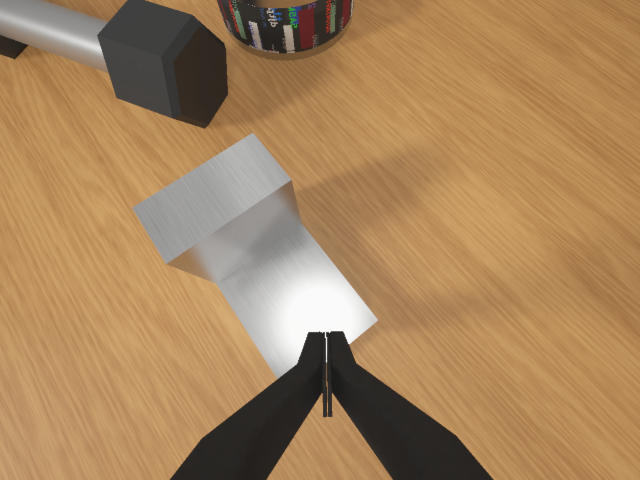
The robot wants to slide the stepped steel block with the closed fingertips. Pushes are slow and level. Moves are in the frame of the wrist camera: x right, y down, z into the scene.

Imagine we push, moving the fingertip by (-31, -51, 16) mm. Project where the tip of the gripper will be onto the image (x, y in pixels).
(255, 217)

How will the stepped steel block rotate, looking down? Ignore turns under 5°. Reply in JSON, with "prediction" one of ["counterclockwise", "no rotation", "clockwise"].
{"prediction": "counterclockwise"}

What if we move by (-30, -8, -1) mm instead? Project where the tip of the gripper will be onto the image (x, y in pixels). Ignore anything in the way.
(248, 324)
